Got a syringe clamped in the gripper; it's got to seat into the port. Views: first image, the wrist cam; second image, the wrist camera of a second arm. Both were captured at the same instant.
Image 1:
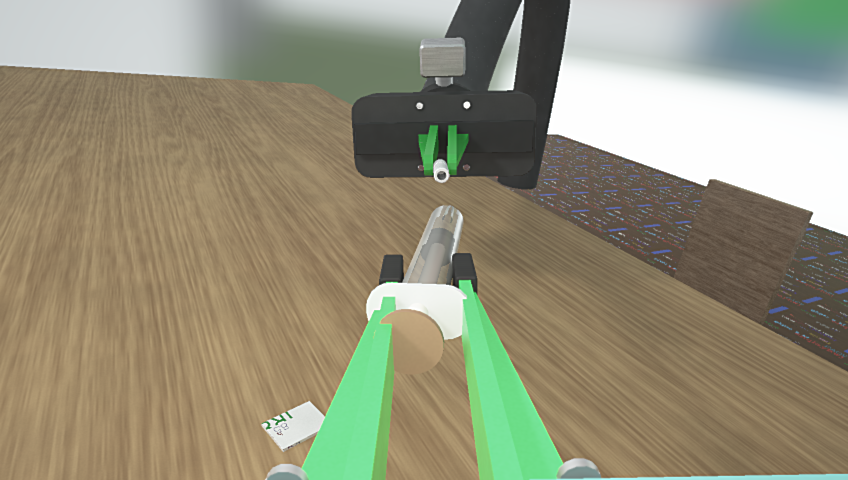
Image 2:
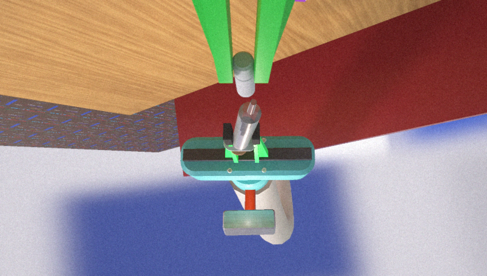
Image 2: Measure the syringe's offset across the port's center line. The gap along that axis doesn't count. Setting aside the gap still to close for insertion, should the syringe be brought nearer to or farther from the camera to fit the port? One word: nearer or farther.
nearer
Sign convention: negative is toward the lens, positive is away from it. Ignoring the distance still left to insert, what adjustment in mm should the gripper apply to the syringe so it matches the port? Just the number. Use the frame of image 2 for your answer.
-7.1
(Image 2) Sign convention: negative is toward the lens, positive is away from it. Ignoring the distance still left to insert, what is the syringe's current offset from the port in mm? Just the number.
7.1
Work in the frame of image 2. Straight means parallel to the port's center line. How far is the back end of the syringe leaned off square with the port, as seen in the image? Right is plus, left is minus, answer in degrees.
-7.7°
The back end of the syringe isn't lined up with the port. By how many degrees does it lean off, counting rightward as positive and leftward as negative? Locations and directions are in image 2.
-7.7°
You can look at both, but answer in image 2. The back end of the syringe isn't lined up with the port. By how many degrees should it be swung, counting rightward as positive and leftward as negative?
+7.7°
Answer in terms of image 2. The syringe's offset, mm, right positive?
3.0 mm
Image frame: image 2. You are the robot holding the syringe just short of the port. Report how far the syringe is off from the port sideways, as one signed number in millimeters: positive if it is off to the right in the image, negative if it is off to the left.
+3.0 mm
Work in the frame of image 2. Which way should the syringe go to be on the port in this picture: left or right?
left
